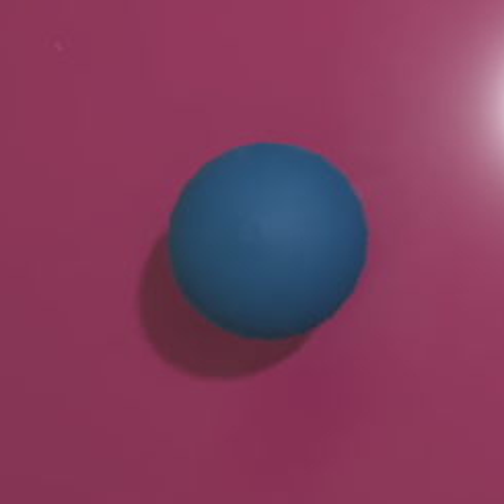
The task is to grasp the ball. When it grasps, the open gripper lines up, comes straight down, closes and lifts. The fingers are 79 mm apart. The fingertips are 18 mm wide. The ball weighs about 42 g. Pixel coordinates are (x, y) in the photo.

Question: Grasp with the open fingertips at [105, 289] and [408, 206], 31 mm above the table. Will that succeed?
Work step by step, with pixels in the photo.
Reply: Way in: clear.
The fingers overlap it by 20 mm from their tips.
Width at the pads: 49 mm
Once gripped, the pads press on it about 10° from head-on.
Weight: about 42 g
Center of mass: [269, 239], 2 mm horizontally from the middle of where it's gripped
The pads can hold that.
Answer: Yes.
